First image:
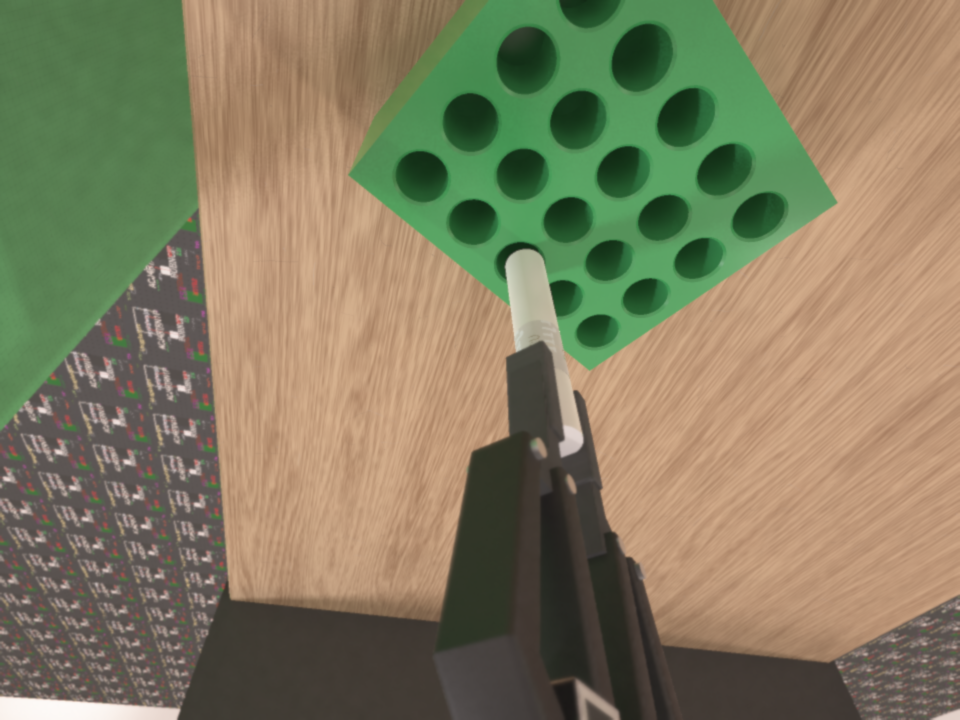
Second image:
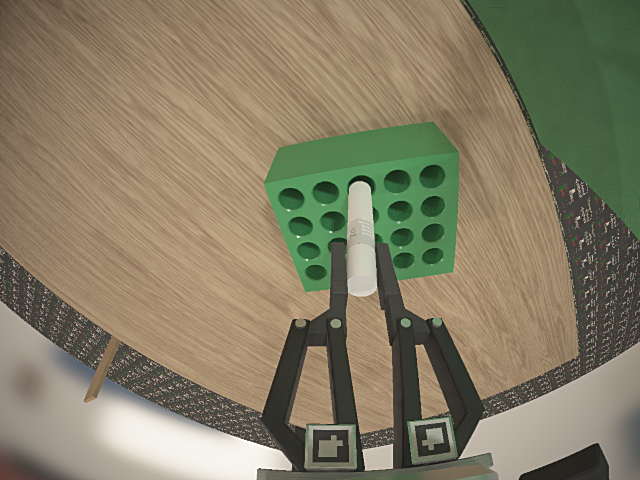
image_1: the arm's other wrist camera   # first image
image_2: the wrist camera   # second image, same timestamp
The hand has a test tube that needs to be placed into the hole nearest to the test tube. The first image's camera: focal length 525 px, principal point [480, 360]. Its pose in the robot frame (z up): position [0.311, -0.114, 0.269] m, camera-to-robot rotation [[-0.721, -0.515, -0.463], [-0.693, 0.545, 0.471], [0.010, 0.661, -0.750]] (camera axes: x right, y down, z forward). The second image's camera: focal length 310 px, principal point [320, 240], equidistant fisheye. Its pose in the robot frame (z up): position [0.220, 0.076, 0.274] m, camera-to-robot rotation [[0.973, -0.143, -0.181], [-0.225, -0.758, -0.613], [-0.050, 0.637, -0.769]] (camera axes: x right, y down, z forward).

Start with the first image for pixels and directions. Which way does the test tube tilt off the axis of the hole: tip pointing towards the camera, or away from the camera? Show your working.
If it were straight, the test tube would be seen about 32° from end-on
It's seen about 34° from end-on
Its tail end leans 34 - 32 = 2° away from the camera, so its tip points towards the camera
Answer: towards
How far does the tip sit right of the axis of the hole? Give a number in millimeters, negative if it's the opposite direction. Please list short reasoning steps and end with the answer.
Tip at [524, 264], hole at [519, 264]
Gap along the axis ≈ 0.5 mm
Pushed straight in, it lands at [524, 264]
Its miss has a component of 4.8 px right
Scale that way ≈ 2.32 px/mm
Offset = 4.8 / 2.32 = 2.1 mm
Answer: 2.1
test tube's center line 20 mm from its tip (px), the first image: [529, 292]
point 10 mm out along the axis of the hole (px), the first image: [521, 276]
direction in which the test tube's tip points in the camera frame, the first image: [-0.04, -0.69, 0.73]
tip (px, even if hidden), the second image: [359, 190]
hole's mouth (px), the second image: [361, 187]
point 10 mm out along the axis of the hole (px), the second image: [362, 194]
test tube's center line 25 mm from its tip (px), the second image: [360, 208]
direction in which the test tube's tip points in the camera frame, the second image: [0.09, -0.64, 0.77]
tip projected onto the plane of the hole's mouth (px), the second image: [359, 189]
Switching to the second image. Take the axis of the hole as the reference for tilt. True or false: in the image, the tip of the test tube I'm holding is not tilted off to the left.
True
